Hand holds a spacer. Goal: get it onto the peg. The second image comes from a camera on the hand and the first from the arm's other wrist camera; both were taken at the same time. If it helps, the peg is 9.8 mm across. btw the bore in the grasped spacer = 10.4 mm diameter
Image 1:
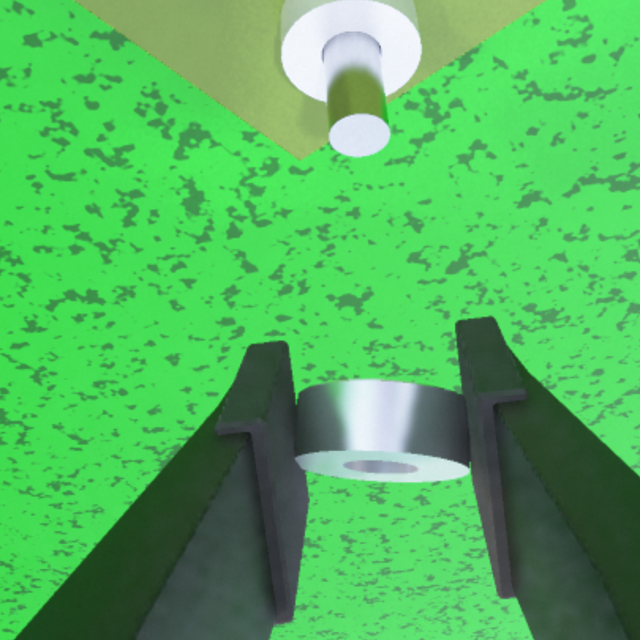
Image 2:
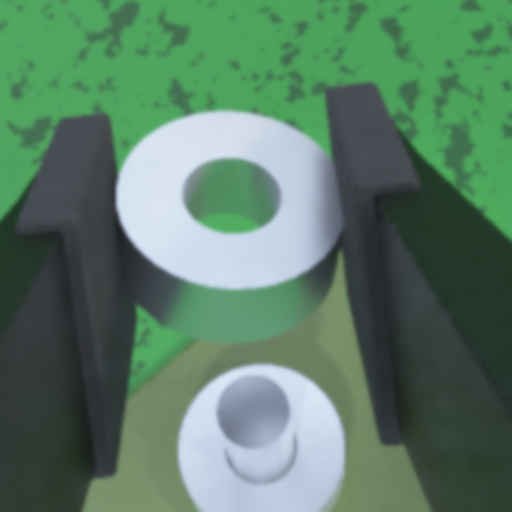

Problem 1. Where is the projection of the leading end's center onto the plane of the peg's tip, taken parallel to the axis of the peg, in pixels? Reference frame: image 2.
(252, 374)

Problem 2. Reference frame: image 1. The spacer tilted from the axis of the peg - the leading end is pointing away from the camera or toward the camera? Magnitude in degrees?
Toward, 18 degrees

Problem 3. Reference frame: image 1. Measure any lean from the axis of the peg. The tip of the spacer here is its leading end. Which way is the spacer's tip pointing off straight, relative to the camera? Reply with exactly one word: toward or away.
toward

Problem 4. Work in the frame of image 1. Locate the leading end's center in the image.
(384, 399)

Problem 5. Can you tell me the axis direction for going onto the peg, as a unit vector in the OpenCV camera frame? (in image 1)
[-0.08, -0.77, 0.63]

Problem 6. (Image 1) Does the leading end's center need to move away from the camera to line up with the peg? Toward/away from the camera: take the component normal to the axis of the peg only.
No

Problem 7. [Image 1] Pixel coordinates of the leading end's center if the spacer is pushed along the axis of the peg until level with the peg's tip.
(360, 156)

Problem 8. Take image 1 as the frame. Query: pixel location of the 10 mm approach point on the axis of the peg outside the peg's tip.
(364, 182)

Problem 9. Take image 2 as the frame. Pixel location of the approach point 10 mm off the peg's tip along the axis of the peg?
(248, 390)

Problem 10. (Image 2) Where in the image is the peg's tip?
(253, 411)

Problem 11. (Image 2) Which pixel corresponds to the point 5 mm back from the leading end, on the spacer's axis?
(229, 221)

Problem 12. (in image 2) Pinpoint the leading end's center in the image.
(226, 251)

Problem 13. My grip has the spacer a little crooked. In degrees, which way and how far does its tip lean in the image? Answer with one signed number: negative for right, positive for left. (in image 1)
-8°

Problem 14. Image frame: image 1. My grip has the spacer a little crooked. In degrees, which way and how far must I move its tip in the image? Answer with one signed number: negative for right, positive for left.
8°

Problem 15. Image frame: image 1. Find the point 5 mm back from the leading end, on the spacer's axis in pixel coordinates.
(382, 436)

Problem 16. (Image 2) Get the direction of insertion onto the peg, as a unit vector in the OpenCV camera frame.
[0.08, 0.53, 0.85]

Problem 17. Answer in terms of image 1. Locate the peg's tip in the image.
(359, 135)
